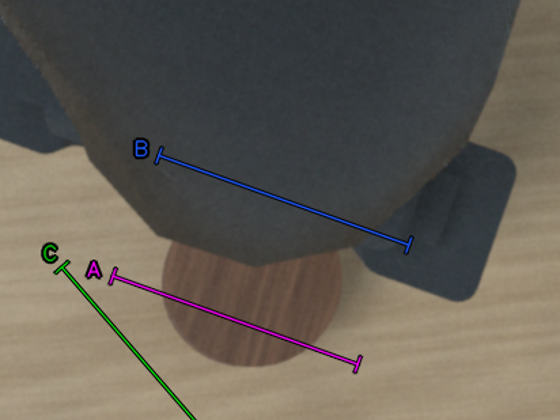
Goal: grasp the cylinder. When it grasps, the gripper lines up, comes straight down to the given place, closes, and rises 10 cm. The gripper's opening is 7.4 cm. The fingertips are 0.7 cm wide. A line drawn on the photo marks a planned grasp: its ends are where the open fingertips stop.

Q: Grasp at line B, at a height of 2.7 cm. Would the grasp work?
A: No.
